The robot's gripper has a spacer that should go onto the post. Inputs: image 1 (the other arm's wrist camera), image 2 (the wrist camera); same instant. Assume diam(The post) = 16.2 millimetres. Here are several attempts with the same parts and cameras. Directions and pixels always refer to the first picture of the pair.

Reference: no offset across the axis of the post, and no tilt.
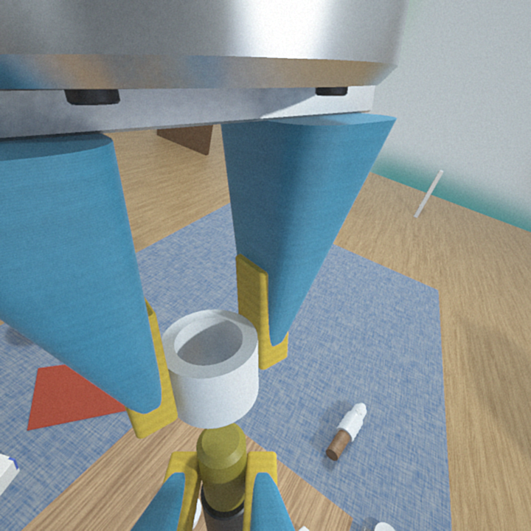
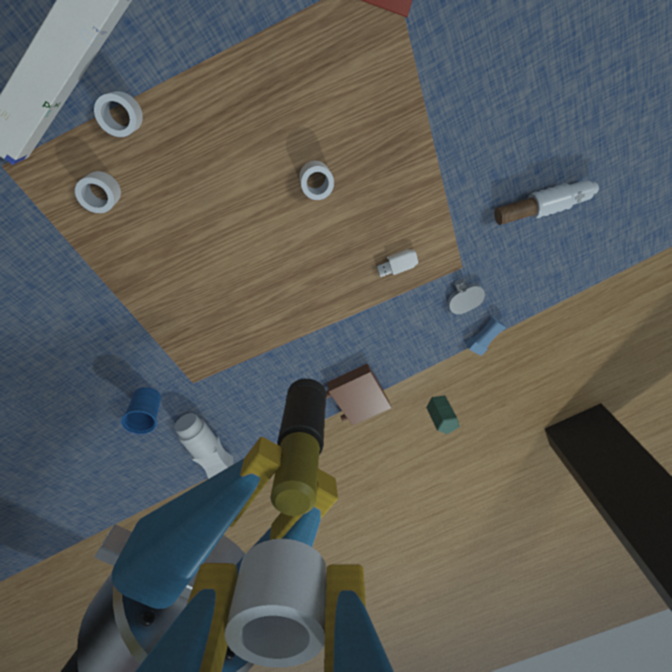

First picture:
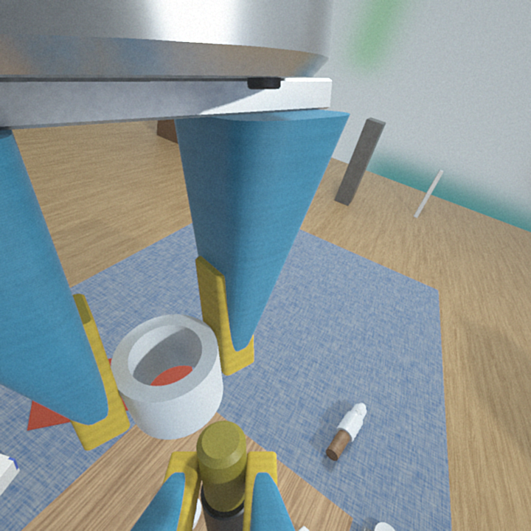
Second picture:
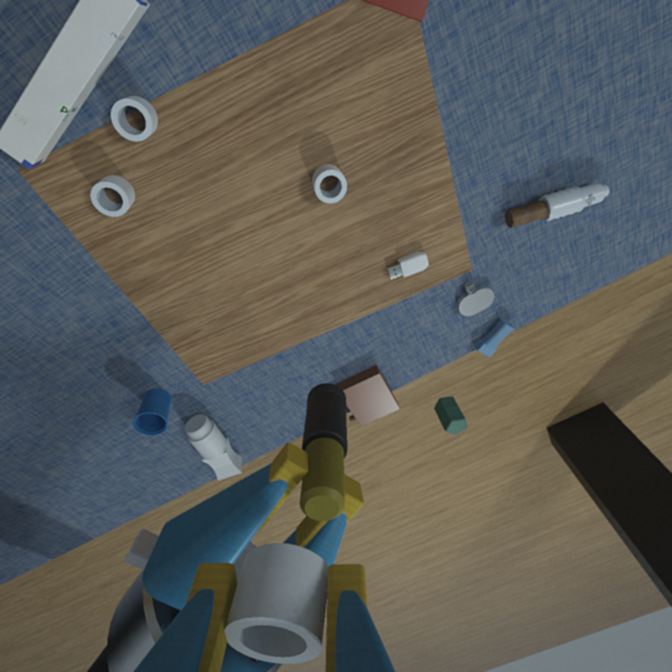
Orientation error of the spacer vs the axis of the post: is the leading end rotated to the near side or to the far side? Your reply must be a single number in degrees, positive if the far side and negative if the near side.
9
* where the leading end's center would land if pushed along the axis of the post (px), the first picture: (189,446)
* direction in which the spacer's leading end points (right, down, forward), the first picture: [-0.01, 0.77, 0.63]

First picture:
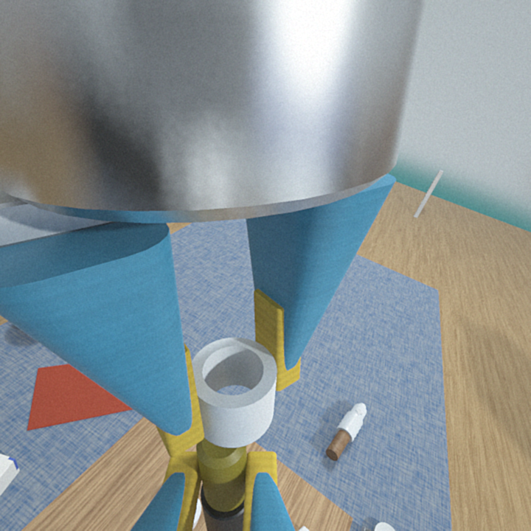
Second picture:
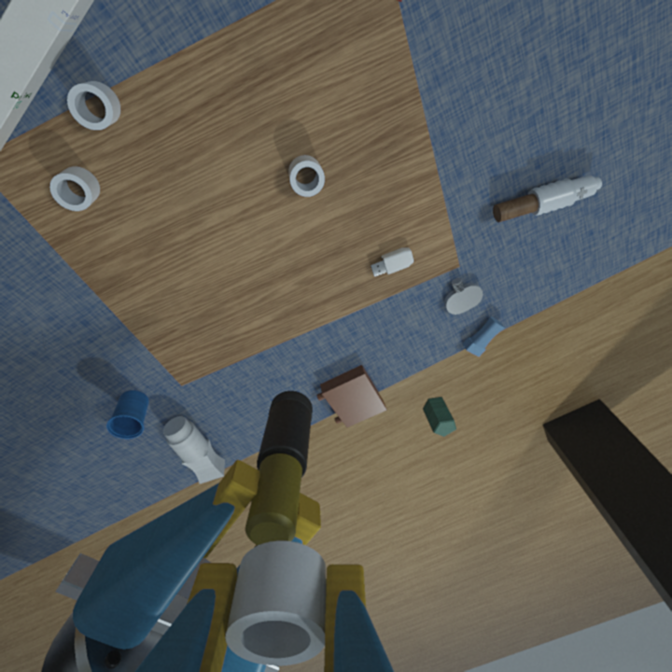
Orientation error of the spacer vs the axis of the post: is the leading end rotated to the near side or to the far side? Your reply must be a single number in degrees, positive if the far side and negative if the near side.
2
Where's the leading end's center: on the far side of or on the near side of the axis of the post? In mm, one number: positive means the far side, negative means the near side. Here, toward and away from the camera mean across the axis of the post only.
2.5
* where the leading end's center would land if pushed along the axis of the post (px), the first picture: (235,429)
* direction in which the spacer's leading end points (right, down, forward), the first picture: [-0.04, 0.85, 0.53]

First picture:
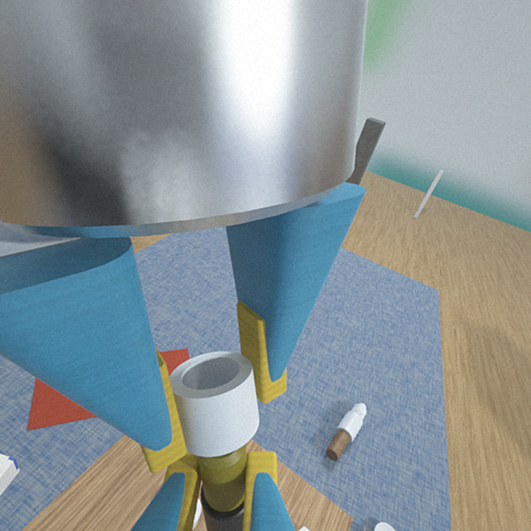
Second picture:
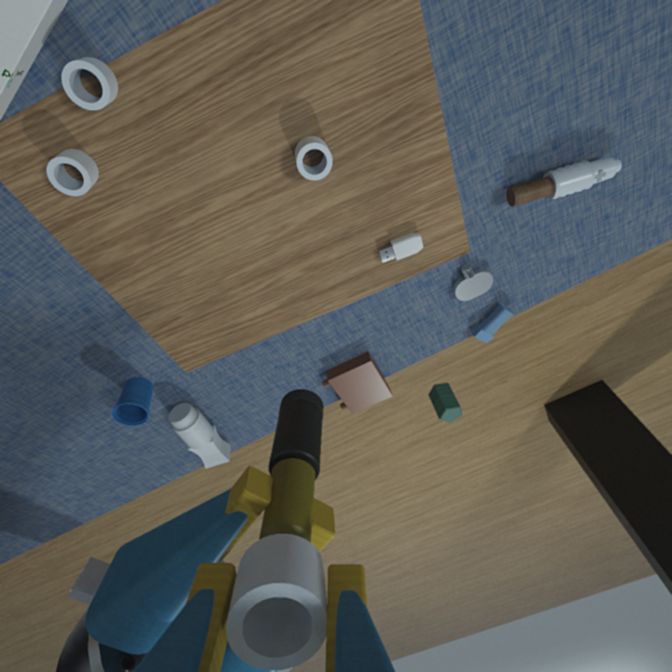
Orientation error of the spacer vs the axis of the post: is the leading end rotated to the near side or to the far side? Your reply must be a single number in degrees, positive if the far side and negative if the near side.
-18
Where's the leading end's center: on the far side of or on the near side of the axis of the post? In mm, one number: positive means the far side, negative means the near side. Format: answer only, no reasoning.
-0.1
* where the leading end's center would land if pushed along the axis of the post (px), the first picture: (221,439)
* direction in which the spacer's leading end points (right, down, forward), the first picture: [0.11, 0.97, 0.23]
